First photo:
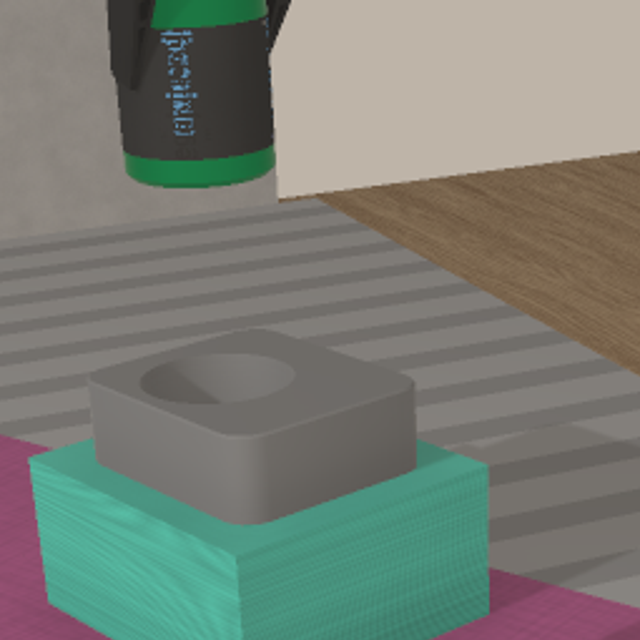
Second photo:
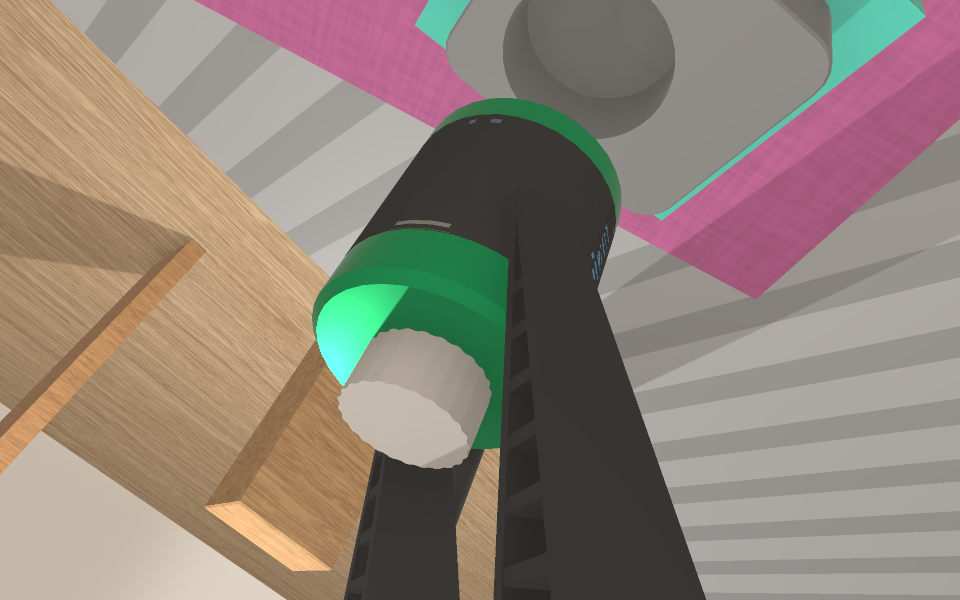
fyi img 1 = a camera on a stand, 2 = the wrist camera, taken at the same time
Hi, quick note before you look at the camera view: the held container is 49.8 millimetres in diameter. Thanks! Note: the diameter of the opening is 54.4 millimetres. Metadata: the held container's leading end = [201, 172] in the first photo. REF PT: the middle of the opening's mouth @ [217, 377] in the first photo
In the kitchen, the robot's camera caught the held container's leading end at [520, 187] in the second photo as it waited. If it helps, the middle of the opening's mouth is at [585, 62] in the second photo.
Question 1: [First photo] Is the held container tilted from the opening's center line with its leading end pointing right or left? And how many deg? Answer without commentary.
0°
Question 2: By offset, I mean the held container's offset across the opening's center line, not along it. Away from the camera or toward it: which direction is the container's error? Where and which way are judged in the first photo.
Away from the camera.
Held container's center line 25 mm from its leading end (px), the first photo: [194, 93]
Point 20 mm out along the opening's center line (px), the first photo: [212, 321]
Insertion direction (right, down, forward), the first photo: [0.03, 0.86, 0.50]
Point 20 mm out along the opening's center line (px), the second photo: [570, 93]
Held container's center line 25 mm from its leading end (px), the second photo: [488, 253]
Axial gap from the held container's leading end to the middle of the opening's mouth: 69.7 mm
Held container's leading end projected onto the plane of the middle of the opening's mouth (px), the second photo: [584, 58]
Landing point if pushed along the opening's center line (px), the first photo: [217, 376]
